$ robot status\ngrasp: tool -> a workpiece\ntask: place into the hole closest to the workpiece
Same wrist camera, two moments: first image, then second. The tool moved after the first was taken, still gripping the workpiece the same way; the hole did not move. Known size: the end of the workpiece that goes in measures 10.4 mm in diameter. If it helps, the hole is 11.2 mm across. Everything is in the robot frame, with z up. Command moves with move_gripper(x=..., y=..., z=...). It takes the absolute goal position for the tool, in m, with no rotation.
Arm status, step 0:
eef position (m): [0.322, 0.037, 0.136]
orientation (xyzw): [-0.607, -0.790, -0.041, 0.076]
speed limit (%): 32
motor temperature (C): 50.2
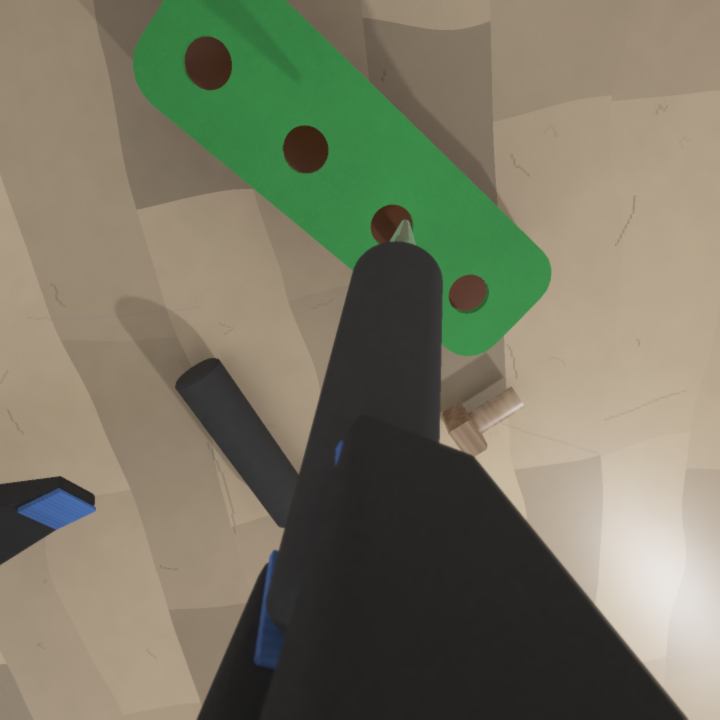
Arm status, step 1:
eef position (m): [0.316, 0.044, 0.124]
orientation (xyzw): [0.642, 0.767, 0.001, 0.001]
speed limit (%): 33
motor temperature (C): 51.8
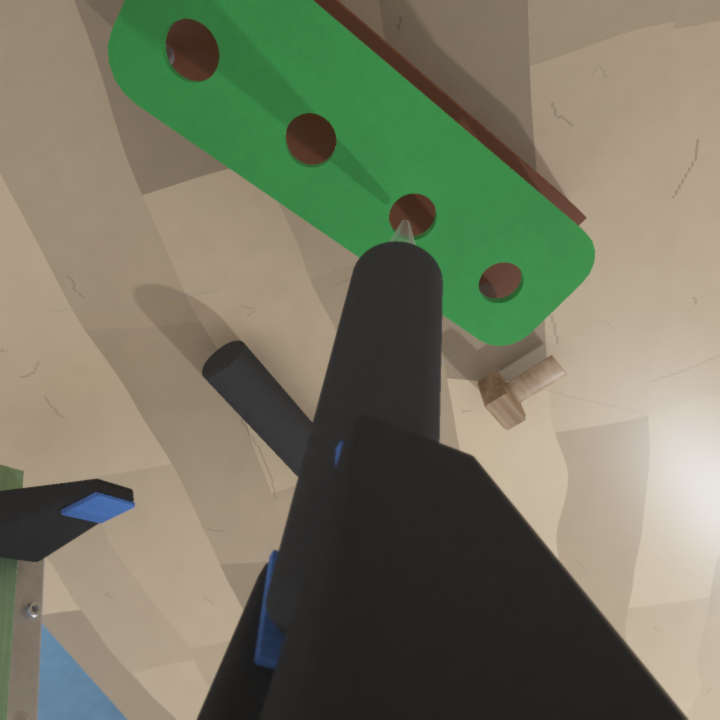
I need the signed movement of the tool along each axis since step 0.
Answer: [-0.006, 0.007, -0.012]

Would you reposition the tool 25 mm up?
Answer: move_gripper(x=0.316, y=0.044, z=0.149)
